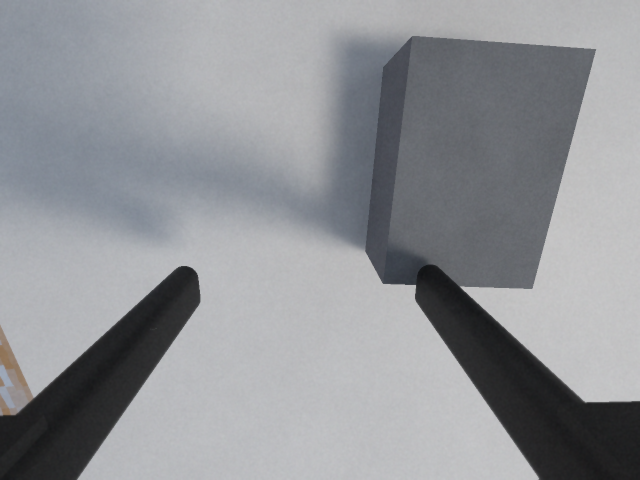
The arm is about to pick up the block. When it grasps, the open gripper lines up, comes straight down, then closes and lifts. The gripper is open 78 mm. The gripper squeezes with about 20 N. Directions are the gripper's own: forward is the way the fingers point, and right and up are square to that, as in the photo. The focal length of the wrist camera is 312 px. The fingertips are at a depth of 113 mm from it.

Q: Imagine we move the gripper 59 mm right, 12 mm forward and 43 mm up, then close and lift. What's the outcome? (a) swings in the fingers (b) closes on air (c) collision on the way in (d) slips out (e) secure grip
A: e

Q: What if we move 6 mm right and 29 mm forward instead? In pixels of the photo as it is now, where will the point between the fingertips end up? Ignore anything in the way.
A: (322, 259)

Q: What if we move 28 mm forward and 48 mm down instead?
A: (309, 351)

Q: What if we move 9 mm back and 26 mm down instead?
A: (309, 364)

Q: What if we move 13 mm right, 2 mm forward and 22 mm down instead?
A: (341, 335)

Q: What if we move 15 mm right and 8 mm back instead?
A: (355, 297)

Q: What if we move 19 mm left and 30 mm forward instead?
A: (267, 258)
